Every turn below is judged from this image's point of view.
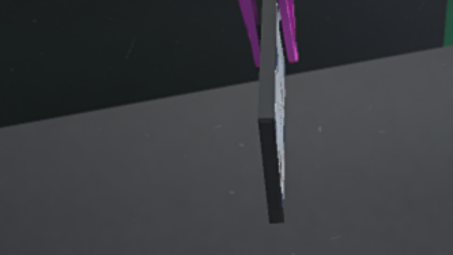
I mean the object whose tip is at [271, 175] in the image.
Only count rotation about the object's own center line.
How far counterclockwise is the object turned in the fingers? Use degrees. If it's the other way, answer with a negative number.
-7
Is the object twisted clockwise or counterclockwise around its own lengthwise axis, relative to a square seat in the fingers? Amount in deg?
clockwise, 7 degrees
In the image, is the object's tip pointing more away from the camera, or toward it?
toward
